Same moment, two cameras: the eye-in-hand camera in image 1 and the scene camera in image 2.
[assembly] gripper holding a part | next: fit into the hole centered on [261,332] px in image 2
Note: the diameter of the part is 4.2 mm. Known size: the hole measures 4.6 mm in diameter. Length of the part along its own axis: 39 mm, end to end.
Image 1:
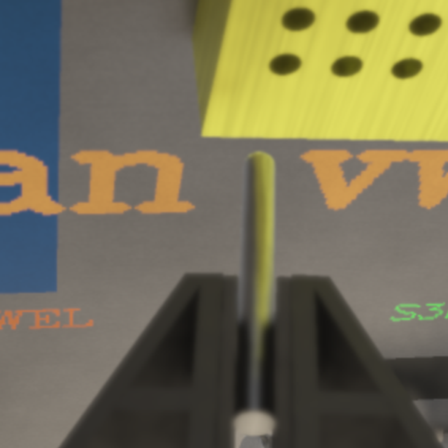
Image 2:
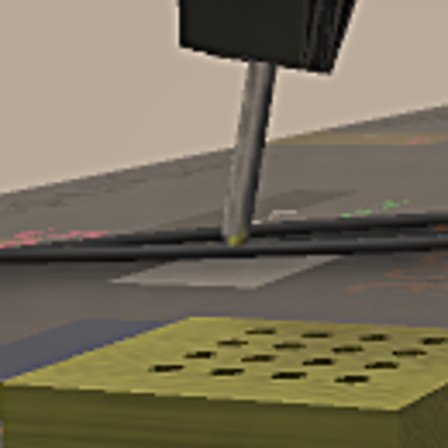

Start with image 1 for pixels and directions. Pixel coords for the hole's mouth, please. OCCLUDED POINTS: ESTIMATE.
(285, 64)
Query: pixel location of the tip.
(259, 157)
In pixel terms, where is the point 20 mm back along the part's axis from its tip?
(257, 276)
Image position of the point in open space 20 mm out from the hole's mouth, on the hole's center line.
(307, 185)
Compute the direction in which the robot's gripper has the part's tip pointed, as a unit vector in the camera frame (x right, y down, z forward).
[0.01, -0.62, 0.78]
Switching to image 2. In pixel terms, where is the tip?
(233, 246)
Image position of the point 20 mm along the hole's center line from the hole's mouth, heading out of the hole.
(255, 189)
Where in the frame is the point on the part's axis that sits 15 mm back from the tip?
(250, 141)
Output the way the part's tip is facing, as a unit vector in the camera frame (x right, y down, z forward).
[-0.16, 0.98, 0.08]
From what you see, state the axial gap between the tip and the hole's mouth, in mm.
11.3 mm
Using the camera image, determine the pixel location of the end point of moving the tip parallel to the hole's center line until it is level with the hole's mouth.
(237, 325)
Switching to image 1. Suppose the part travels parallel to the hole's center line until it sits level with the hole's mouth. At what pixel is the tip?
(249, 92)
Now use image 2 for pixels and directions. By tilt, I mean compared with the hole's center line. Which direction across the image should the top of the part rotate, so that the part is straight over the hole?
Left
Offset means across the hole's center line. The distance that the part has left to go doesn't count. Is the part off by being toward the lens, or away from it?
Away from the lens, 6.2 mm.
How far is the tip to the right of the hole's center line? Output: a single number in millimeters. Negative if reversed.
-3.3
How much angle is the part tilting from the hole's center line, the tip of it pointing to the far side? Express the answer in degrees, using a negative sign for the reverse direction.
-4
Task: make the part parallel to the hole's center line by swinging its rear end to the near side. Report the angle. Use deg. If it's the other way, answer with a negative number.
+4
